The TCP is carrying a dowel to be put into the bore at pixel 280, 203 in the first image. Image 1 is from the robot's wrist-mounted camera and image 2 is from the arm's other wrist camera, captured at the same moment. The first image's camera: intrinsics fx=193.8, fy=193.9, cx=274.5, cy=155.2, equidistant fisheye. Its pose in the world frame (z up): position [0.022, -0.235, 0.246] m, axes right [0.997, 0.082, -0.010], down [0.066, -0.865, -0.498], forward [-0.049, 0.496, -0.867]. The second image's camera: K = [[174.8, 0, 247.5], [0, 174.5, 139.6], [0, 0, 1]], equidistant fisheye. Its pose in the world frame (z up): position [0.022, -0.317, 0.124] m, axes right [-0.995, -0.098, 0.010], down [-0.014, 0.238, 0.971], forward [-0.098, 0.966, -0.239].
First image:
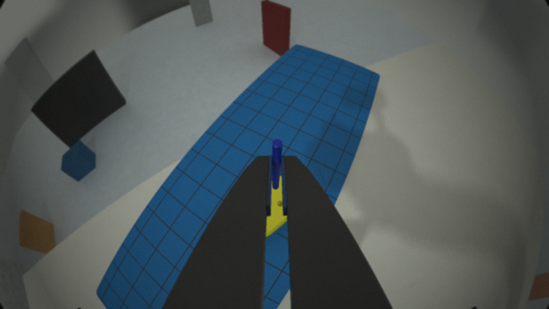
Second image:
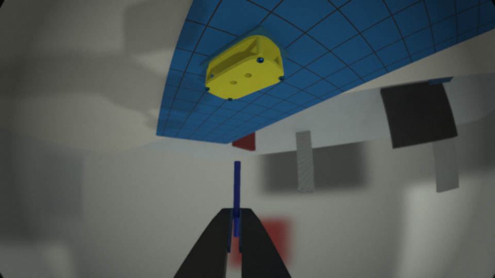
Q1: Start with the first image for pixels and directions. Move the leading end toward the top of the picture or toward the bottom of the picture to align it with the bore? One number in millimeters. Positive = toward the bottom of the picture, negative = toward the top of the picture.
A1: -7.7

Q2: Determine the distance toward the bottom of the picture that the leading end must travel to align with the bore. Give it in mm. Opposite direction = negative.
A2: -7.7

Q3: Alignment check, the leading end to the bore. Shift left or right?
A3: right
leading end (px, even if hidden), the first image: (275, 186)
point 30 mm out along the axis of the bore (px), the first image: (280, 195)
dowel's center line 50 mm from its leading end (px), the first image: (276, 152)
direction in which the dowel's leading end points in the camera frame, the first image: [-0.01, 0.50, 0.87]
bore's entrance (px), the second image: (233, 82)
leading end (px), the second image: (237, 161)
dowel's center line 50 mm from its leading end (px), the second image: (236, 225)
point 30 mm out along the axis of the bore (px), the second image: (232, 111)
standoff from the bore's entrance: 74.7 mm
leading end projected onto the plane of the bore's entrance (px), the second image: (238, 78)
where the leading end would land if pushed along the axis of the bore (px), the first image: (276, 210)

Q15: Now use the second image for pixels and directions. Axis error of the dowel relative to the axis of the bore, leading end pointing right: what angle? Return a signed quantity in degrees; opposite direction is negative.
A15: 1
